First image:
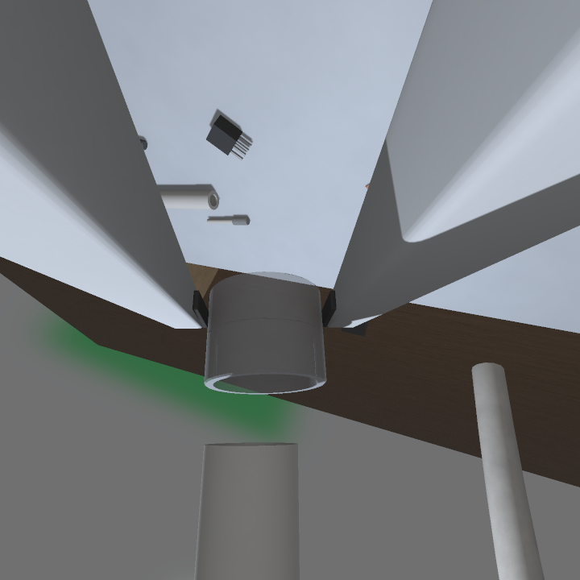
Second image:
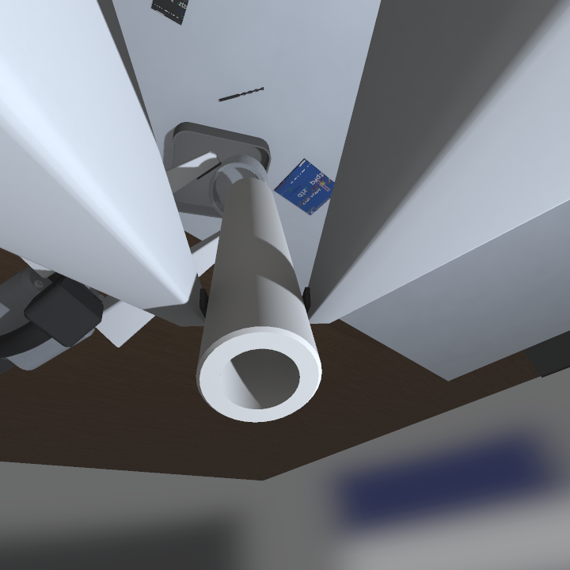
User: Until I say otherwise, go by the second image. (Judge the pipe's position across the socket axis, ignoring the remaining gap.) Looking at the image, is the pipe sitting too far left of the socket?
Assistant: No

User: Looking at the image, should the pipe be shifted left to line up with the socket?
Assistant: Yes

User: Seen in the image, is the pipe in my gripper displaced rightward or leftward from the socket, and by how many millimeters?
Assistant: Rightward, 6.8 mm

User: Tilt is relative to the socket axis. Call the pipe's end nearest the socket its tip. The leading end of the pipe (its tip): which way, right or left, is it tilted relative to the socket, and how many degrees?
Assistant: Left, 3.4°

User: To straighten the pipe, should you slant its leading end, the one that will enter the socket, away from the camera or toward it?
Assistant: toward

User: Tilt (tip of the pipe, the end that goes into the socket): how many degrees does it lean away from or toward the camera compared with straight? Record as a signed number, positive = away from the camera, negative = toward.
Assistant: 1.6°

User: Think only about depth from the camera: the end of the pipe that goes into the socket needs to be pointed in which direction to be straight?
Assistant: Toward the camera
